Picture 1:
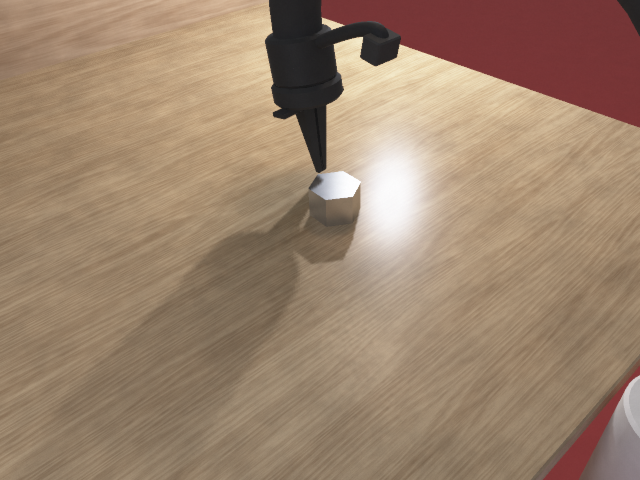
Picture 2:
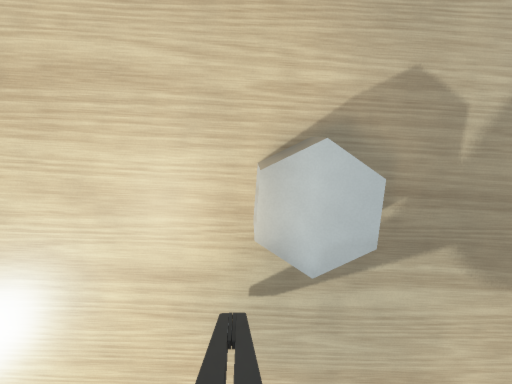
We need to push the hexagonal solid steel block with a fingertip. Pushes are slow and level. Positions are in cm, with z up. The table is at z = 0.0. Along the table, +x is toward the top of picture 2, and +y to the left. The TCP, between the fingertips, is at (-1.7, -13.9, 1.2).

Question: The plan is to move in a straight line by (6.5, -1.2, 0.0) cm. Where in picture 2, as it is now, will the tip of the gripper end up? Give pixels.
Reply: (257, 191)

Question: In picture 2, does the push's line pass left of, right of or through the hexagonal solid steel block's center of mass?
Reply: Left of it

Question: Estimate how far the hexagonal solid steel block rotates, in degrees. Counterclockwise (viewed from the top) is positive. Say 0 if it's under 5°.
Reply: -27
